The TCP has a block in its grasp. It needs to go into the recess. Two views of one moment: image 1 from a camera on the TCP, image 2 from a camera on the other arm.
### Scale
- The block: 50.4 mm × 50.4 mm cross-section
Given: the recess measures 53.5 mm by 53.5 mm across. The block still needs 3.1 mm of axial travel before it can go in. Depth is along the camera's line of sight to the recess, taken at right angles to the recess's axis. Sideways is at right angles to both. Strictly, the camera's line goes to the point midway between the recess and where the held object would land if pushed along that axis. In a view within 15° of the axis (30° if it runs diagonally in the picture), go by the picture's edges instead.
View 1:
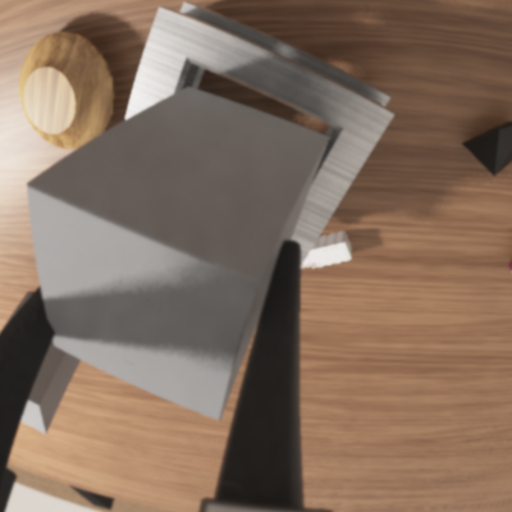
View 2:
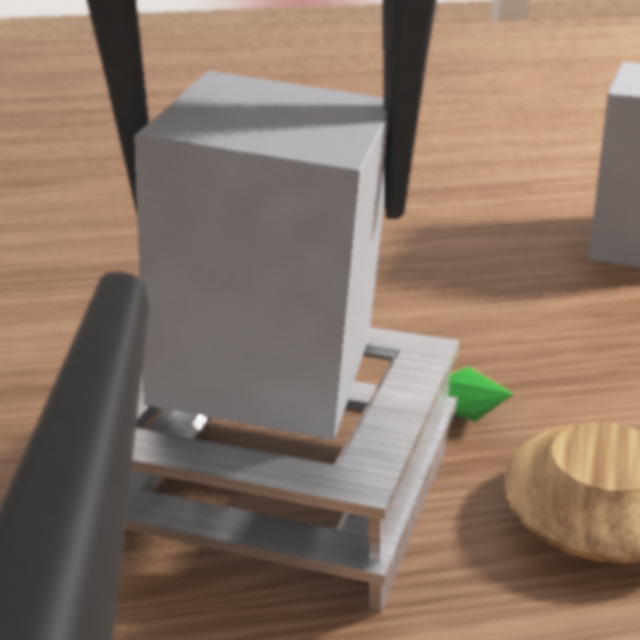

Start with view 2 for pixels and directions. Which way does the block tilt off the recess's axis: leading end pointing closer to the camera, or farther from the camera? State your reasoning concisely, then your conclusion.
If it were straight, the block would be seen about 58° from end-on
It's seen about 55° from end-on
Its tail end leans 58 - 55 = 3° closer to the camera, so its leading end points farther from the camera
Final answer: Farther
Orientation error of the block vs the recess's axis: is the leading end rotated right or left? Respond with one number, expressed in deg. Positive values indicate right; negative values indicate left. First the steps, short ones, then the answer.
Leading end at (263, 370)
50 mm back along its center line: (271, 206)
If it were straight, that would be at (251, 203)
The difference has a component of 19.7 px right
At about 3.99 px/mm, that's 19.7 / 3.99 = 4.9 mm
Its tail end leans asin(4.9 / 50) = 6° that way, so its leading end points left
Final answer: -6
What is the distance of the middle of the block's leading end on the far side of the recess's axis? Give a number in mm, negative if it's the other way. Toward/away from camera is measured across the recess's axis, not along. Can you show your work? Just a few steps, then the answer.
View 2: leading end at (263, 370), recess at (274, 385)
View 1: leading end at (238, 175), recess at (233, 162)
Let g be the gap along the axis, d the offset away from view 2's camera, and s the offset to the right in view 2
s ≈ -2.5 mm
In view 2 it looks 4.6 mm out along the axis: 0.84 g + 0.55 d = 4.6
In view 1 it looks 4.1 mm across the axis (right is positive): 0.55 d - 0.84 s = 4.1
Solving: g = 3.1 mm, d = 3.6 mm
Final answer: 3.6
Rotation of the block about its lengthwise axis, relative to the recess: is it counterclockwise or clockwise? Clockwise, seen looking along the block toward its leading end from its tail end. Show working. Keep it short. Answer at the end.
Across its leading end, its midline runs from (176, 354) to (352, 386)
Matched to the recess, that would run from (181, 348) to (349, 392)
So it's rolled about 7° counterclockwise
Final answer: Counterclockwise
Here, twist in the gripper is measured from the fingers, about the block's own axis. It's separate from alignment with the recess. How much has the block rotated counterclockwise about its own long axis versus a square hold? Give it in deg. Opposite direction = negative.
-23
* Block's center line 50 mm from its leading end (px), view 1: (172, 257)
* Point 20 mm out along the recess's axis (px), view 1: (216, 189)
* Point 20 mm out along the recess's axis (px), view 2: (269, 323)
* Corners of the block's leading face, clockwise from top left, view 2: (205, 310), (368, 339), (333, 441), (143, 405)
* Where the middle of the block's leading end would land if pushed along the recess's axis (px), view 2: (264, 379)
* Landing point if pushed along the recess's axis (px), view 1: (240, 171)
